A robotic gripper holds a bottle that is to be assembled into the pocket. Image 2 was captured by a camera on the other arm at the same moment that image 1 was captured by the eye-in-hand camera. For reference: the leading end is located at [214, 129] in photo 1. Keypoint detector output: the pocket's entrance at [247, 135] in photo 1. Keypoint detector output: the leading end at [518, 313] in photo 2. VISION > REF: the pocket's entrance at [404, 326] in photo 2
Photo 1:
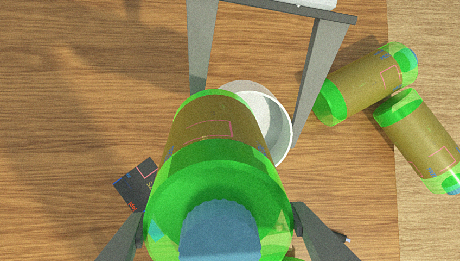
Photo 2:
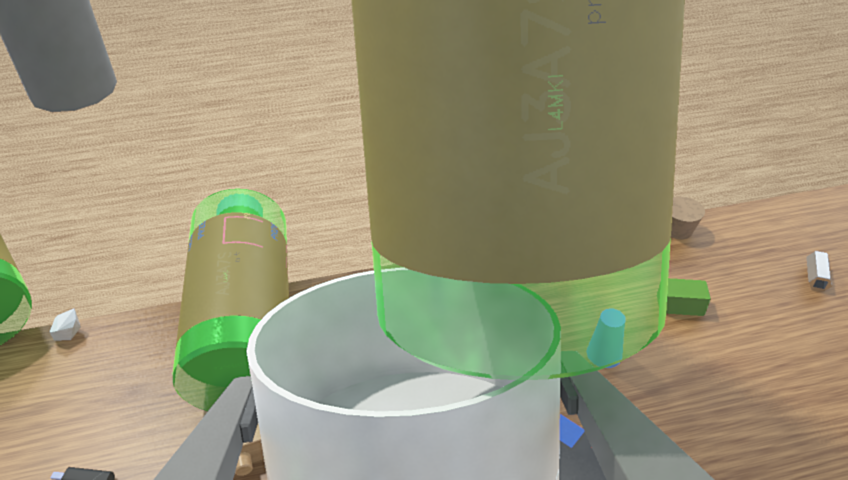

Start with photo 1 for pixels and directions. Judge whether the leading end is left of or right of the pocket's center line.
left

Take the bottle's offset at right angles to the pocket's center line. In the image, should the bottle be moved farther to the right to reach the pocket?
Yes

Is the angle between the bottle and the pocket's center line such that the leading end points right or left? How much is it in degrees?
1° right

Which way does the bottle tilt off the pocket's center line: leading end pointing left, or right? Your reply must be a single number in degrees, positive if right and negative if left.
+1

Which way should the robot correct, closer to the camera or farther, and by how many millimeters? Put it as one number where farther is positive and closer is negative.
+10 mm

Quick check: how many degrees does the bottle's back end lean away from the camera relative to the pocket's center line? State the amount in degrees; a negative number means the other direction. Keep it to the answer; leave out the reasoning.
+1
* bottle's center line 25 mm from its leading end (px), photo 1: [215, 141]
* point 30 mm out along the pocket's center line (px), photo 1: [252, 150]
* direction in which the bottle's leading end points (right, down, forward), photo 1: [-0.06, -0.31, 0.95]
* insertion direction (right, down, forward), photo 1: [-0.07, -0.28, 0.96]
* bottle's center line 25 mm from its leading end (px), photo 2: [516, 196]
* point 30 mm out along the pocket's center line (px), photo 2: [394, 188]
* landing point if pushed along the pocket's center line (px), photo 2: [518, 321]
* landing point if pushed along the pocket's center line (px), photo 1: [214, 128]

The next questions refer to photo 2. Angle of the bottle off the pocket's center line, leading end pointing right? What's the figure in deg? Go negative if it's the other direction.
0

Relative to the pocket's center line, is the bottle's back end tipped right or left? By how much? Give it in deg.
0°
